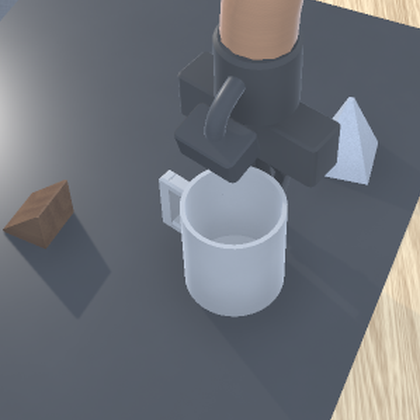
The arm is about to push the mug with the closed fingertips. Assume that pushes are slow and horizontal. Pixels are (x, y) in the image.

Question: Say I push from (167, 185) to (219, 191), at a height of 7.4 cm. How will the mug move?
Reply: It slides, and turns clockwise by about 20° (seen from above).

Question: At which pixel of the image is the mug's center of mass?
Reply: (227, 242)

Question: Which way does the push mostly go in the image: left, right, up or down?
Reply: right
